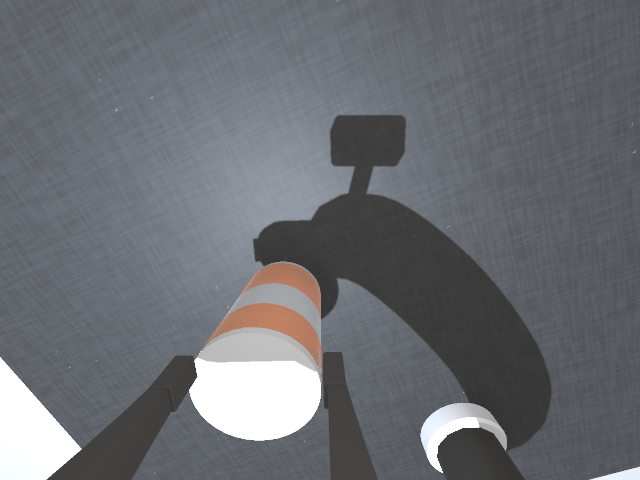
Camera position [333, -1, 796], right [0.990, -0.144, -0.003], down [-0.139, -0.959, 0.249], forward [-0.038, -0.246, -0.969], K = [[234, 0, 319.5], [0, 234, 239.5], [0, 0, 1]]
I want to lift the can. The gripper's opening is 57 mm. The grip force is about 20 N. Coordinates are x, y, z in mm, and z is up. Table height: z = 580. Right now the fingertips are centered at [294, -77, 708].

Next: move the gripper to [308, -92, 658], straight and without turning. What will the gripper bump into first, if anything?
The can

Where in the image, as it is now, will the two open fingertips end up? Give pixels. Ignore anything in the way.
[260, 324] and [345, 322]

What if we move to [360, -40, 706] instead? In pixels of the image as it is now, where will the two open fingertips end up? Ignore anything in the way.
[330, 268] and [470, 264]

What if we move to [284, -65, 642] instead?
[225, 282] and [305, 280]

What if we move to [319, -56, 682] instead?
[256, 289] and [363, 287]

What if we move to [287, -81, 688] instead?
[204, 344] and [310, 342]
